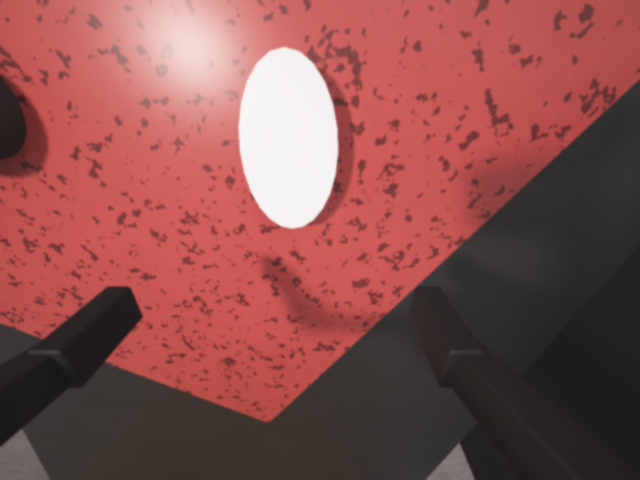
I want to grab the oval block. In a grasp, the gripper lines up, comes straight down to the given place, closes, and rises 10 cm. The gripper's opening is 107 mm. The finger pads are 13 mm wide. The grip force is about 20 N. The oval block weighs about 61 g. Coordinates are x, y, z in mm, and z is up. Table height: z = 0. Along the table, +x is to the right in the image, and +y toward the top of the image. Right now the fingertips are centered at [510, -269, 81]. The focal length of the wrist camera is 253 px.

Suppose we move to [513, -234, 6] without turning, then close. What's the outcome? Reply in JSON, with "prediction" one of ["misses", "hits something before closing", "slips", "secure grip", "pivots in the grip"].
{"prediction": "secure grip"}

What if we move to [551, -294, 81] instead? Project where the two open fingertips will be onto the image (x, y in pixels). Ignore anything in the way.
[250, 346] and [495, 346]

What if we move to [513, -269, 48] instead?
[185, 259] and [397, 259]

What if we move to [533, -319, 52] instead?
[237, 336] and [420, 336]

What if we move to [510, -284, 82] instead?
[147, 333] and [406, 333]
